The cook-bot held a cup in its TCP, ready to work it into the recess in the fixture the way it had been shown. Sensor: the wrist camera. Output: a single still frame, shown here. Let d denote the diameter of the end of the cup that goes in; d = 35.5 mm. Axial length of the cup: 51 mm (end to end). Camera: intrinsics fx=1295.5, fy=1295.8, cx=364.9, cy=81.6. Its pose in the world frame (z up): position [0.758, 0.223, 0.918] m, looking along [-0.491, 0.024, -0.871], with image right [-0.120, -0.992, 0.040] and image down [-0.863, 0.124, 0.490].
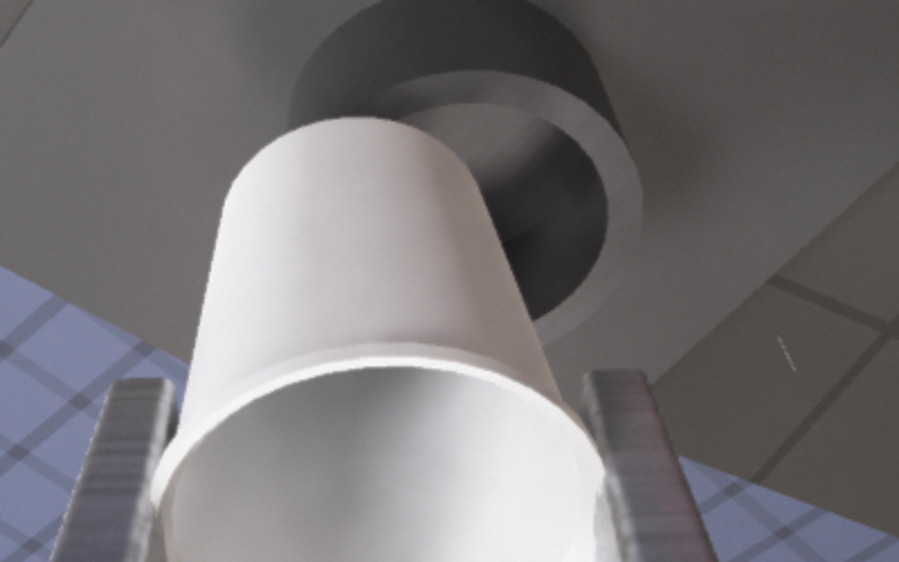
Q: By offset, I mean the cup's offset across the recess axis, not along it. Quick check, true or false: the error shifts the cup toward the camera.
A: True

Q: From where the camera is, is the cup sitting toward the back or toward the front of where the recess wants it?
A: front

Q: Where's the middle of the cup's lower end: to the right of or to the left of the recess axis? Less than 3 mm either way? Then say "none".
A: left

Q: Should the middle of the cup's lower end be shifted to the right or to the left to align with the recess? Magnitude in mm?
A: 15.0 mm right

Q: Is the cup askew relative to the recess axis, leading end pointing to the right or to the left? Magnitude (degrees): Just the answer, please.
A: 1.1° left

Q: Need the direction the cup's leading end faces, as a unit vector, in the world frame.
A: [0.01, 0.02, -1.00]

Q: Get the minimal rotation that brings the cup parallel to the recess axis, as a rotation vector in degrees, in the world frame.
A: [-1, 1, 0]

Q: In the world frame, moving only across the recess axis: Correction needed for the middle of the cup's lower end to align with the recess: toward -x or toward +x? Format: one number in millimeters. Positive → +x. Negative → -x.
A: -5.6
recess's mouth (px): (464, 228)
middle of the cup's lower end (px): (353, 230)
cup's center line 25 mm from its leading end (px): (364, 356)
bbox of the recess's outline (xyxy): [319, 103, 607, 340]
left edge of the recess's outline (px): (320, 244)
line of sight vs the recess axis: 36.4°
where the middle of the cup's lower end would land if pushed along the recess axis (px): (352, 208)
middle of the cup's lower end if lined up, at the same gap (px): (467, 249)
